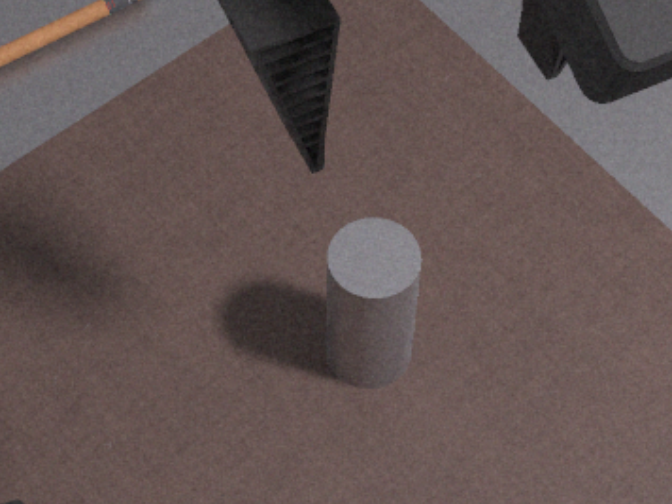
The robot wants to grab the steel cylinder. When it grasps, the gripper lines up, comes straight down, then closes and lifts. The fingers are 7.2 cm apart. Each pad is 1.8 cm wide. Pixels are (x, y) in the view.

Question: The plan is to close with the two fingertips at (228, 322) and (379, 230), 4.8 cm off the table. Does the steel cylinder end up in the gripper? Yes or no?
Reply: No
